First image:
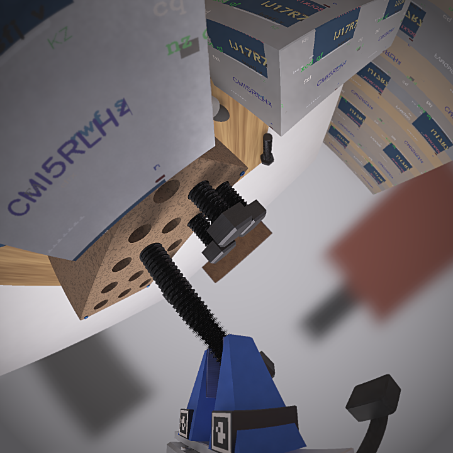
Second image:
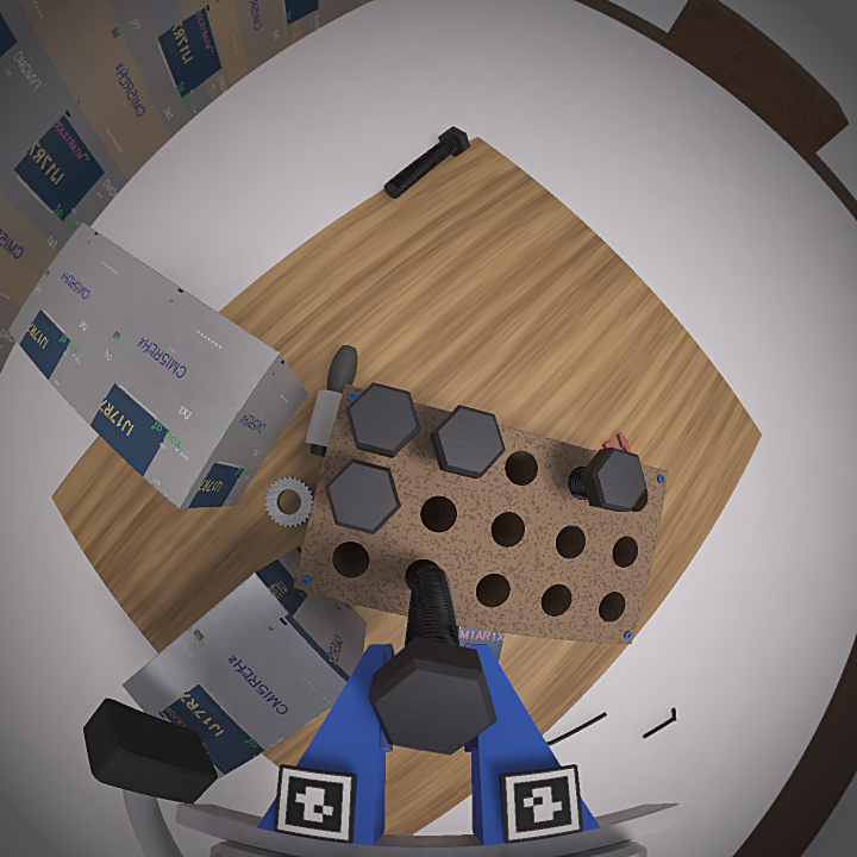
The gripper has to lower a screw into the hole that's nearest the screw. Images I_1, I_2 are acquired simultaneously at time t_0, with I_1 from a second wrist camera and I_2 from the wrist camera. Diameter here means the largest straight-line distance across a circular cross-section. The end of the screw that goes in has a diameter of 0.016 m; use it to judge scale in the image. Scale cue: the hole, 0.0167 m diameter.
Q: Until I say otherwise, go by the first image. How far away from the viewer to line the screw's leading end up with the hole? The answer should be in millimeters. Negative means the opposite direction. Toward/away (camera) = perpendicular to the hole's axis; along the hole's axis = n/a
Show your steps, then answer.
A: The first image: tip at (150, 251), hole at (140, 233)
The second image: tip at (431, 582), hole at (423, 577)
Let g be the gap along the axis, d the offset away from the first image's camera, and s the offset to the right in the first image
s ≈ -1.1 mm
In the first image it looks 11.6 mm out along the axis: 0.92 g + 0.4 d = 11.6
In the second image it looks 1.8 mm across the axis (right is positive): 1.0 d - 0.07 s = 1.8
Solving: g = 11.9 mm, d = 1.7 mm
Answer: -1.7
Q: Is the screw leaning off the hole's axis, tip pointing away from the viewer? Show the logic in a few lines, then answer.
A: If it were straight, the screw would be seen about 71° from end-on
It's seen about 63° from end-on
Its back end leans 71 - 63 = 8° toward the viewer, so its tip points away from the viewer
Answer: yes
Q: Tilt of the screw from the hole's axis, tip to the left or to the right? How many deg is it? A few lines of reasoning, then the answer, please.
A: Tip at (150, 251)
50 mm back along its center line: (202, 321)
If it were straight, that would be at (205, 319)
The difference has a component of 3.5 px to the left
At about 1.85 px/mm, that's 3.5 / 1.85 = 1.9 mm
Its back end leans asin(1.9 / 50) = 2° that way, so its tip points to the right
Answer: right, 2 deg
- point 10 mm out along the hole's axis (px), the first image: (149, 246)
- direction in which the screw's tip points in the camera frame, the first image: [-0.64, -0.69, 0.34]
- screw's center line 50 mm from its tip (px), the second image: (431, 631)
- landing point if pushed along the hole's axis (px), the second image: (427, 577)
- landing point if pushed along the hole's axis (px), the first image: (139, 235)
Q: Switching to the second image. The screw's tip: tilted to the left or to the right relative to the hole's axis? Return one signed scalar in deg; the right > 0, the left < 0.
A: 6
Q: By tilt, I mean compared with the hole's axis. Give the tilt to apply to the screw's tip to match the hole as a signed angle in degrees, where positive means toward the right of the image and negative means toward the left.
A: -6°
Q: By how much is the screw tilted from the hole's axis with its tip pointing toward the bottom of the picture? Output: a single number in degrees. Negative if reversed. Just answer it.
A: -6
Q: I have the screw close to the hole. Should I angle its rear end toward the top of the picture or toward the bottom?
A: Top
